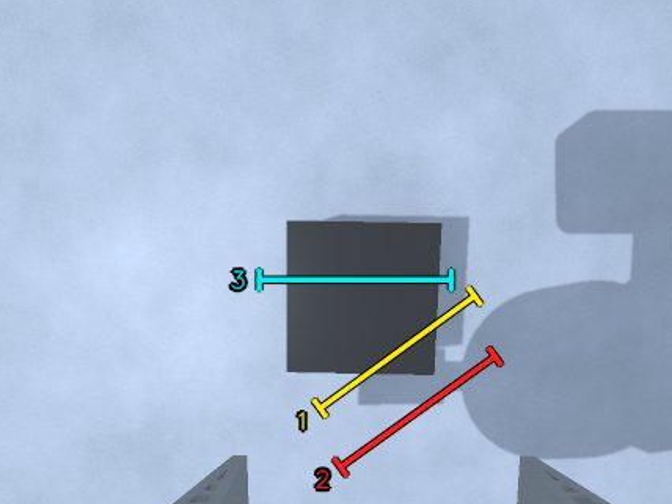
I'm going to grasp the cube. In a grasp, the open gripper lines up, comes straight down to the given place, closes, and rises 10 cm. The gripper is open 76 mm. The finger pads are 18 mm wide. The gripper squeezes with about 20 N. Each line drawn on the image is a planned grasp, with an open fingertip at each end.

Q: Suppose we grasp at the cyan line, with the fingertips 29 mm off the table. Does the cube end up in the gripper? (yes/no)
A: yes
